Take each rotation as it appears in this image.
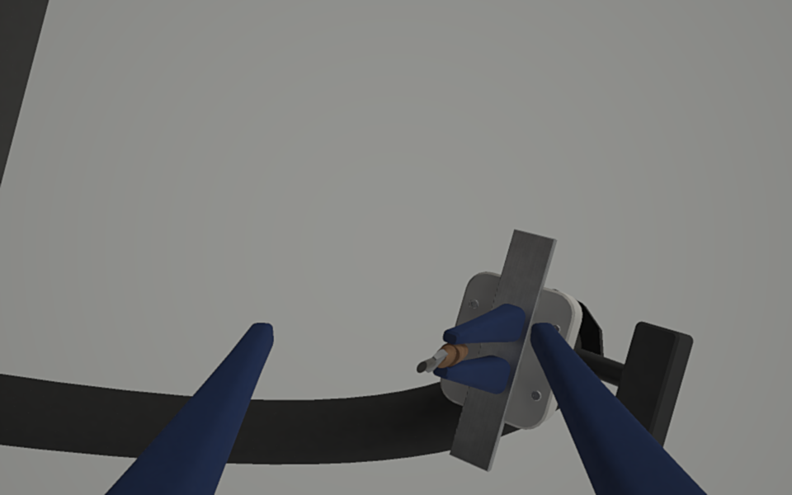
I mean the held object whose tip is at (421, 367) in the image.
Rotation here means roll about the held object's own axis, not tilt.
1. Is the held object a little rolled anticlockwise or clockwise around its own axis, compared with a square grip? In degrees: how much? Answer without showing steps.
Clockwise, 25°
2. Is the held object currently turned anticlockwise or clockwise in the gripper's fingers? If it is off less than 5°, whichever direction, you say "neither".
Clockwise
